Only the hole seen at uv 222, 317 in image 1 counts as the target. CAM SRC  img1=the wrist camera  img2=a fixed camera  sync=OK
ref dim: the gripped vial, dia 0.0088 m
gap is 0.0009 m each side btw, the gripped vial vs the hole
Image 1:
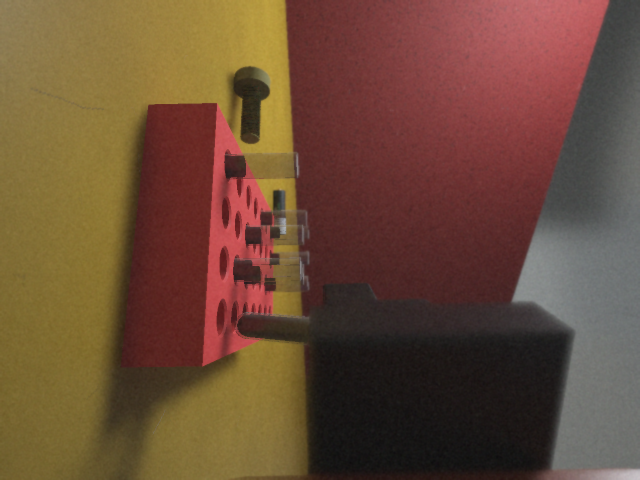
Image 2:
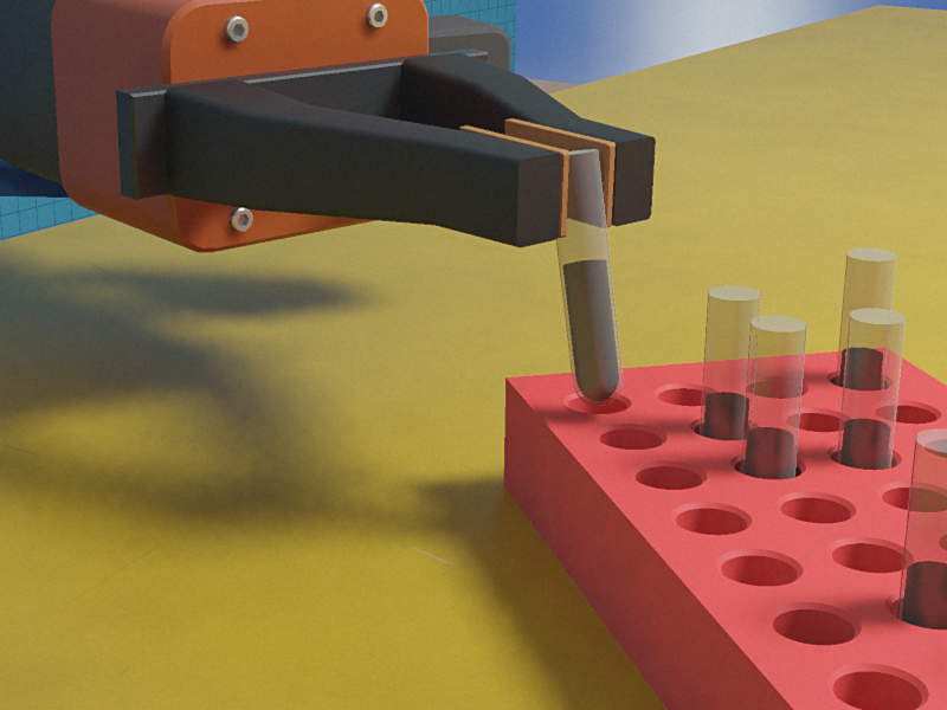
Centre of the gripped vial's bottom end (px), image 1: [235, 324]
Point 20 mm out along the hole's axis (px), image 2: [601, 294]
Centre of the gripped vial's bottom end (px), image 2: [600, 404]
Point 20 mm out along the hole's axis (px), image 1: [285, 316]
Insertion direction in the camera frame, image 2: [-0.01, 0.95, 0.32]
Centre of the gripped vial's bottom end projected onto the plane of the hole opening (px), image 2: [600, 418]
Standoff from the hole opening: 2.5 mm
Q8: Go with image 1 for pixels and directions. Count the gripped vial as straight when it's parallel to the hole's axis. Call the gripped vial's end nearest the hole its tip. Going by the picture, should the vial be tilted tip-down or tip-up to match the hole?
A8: tip-down
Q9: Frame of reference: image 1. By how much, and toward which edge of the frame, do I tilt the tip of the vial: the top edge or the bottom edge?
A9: 6° toward the bottom edge
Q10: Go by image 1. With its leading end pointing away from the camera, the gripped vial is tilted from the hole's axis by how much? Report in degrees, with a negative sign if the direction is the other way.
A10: 10
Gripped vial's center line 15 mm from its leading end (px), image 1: [278, 328]
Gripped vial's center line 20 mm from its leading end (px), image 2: [587, 290]
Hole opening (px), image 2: [597, 402]
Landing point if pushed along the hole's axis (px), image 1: [228, 324]
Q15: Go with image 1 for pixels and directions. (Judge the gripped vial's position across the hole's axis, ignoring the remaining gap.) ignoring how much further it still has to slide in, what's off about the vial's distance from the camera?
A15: it's too far
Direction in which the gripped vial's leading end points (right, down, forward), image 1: [-0.98, -0.03, 0.20]
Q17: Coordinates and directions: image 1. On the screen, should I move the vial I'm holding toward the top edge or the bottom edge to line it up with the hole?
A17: top
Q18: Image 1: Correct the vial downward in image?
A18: No
